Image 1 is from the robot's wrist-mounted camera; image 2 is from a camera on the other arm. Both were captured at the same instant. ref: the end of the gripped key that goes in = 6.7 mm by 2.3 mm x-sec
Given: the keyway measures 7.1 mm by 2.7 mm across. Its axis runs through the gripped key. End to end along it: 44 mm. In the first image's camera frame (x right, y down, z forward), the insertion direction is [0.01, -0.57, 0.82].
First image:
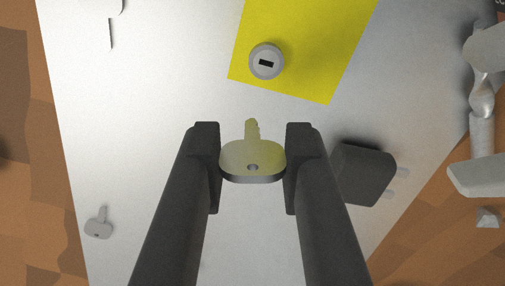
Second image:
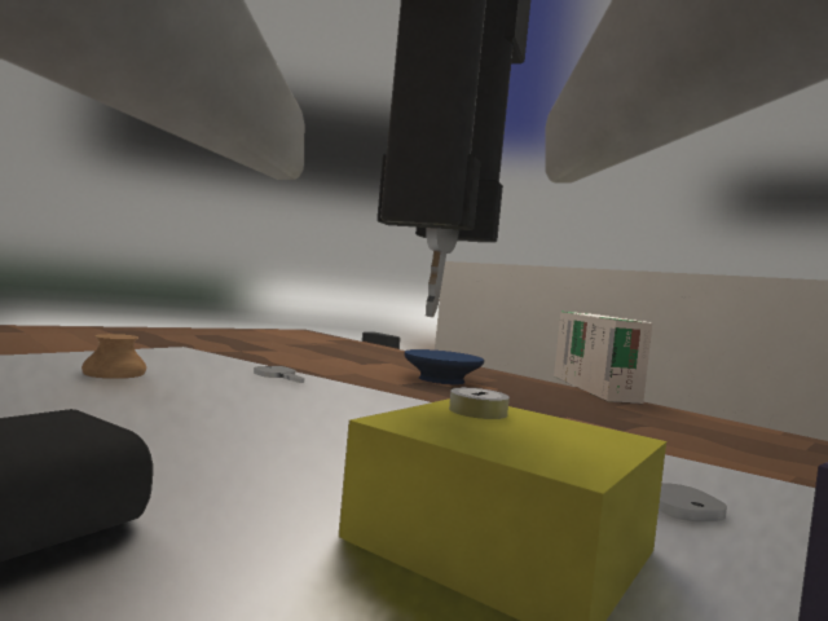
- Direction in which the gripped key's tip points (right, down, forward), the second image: [-0.16, 0.98, 0.08]
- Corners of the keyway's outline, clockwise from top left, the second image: [469, 394], [481, 391], [489, 393], [478, 395]
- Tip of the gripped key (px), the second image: [429, 316]
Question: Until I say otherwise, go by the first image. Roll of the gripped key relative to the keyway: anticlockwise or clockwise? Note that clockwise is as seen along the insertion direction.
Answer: Anticlockwise
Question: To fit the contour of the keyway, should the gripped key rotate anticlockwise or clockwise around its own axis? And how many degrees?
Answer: 15 degrees clockwise
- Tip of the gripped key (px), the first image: [252, 120]
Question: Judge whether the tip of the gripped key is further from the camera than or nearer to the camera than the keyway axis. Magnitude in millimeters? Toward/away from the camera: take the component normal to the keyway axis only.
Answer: 19 mm further
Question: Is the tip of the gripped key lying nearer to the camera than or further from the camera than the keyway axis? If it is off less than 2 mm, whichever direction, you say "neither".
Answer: Further
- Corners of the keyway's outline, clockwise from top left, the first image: [259, 58], [274, 62], [272, 67], [258, 63]
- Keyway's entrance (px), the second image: [480, 393]
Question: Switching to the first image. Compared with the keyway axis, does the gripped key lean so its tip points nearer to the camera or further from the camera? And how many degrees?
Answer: 4 degrees further
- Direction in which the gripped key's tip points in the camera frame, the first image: [0.00, -0.51, 0.86]
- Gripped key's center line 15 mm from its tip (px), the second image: [437, 269]
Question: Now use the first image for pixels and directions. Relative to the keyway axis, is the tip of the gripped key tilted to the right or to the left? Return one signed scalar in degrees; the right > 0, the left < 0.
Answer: -1
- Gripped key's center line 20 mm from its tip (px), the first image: [252, 142]
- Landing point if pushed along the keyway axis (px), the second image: [423, 381]
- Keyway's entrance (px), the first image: [266, 63]
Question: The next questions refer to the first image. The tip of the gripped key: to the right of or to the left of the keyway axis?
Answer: Left
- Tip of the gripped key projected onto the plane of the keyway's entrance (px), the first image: [252, 100]
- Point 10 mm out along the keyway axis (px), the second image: [483, 359]
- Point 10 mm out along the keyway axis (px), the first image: [266, 70]
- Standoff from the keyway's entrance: 20 mm
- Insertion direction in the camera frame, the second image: [-0.10, 0.99, 0.04]
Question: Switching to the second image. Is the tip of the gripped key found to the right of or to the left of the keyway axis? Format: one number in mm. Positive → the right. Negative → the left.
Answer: -17
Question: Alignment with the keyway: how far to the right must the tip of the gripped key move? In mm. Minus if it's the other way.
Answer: 17
